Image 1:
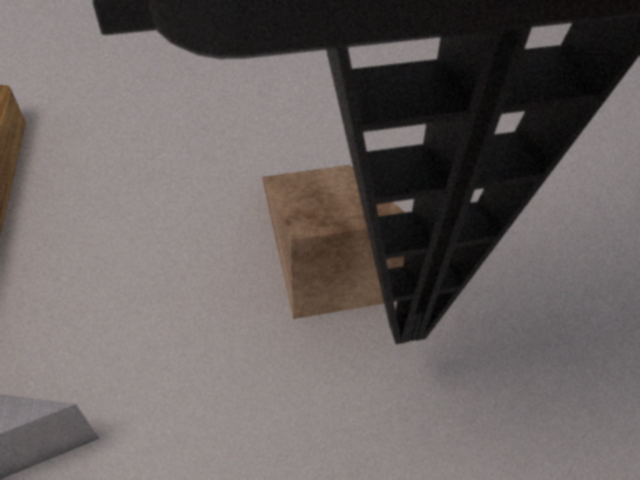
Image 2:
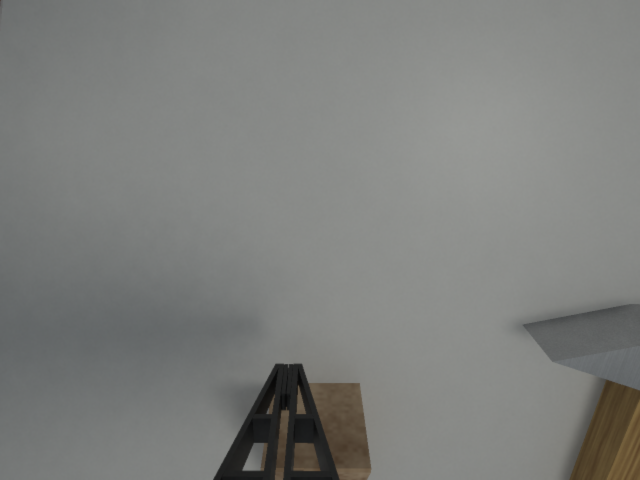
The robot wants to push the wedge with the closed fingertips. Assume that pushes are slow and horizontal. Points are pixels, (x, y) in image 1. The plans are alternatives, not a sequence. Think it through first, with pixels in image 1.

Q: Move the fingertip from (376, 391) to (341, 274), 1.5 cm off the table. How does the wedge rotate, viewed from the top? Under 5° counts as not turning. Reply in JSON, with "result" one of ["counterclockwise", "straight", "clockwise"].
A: Center of mass: (331, 231)
Looking along the push, its line passes 0.1 cm left of the center of mass.
That leaves almost no lever to turn it.
Answer: {"result": "straight"}

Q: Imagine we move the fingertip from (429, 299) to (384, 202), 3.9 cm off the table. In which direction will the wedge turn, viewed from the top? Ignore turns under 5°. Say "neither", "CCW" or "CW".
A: Center of mass: (331, 231)
Looking along the push, its line passes 1.7 cm right of the center of mass.
Pushing on the right turns it counterclockwise.
Answer: CCW

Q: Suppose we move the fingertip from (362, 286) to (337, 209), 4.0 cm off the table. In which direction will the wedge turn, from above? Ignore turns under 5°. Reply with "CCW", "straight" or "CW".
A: Center of mass: (331, 231)
The line of the push goes through the center of mass.
That leaves almost no lever to turn it.
Answer: straight
